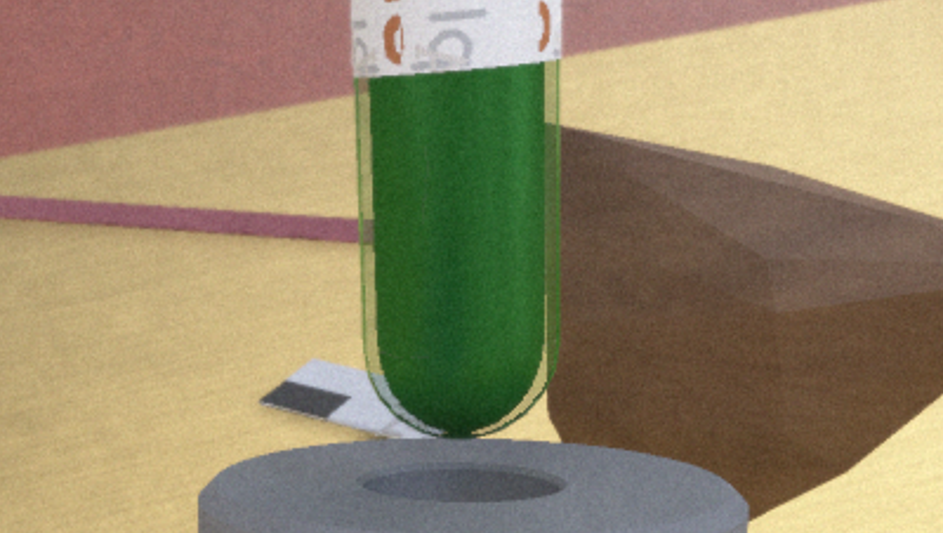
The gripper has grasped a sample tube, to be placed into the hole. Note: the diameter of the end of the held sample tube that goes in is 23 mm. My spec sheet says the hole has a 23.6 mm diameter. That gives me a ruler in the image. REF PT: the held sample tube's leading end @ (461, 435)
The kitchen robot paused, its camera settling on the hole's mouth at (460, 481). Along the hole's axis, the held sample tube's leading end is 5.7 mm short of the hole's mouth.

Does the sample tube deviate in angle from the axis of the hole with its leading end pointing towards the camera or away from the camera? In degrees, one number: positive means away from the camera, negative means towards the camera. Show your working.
If it were straight, the sample tube would be seen about 80° from end-on
It's seen about 77° from end-on
Its rear end leans 80 - 77 = 3° towards the camera, so its leading end points away from the camera
So: 3
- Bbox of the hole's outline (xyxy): [363, 463, 560, 501]
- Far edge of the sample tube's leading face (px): (461, 431)
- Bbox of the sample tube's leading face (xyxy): [442, 431, 480, 440]
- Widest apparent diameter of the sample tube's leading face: 39 px
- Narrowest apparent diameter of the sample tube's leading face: 8 px
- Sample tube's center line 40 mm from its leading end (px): (456, 98)
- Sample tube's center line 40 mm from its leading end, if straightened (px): (472, 97)
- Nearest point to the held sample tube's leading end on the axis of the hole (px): (462, 435)
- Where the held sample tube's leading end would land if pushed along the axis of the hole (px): (460, 481)
